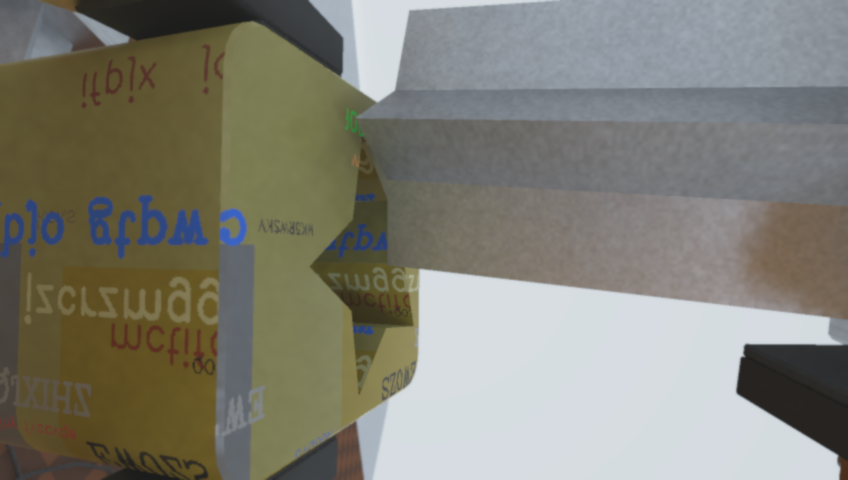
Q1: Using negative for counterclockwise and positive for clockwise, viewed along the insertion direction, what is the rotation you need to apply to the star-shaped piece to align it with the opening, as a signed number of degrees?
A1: +2°

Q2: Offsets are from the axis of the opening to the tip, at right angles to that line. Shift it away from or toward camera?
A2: Toward

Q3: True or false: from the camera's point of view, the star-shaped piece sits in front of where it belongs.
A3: False

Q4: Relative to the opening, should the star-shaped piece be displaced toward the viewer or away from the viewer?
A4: Toward the viewer

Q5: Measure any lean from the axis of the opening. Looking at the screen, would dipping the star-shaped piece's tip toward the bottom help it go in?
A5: Yes

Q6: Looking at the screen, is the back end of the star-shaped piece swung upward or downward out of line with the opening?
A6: downward

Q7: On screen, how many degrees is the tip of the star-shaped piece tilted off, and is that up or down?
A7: 5°, up

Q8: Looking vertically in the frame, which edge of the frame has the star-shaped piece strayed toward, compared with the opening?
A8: The top edge

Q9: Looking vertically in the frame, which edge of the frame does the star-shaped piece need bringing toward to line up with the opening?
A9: The bottom edge
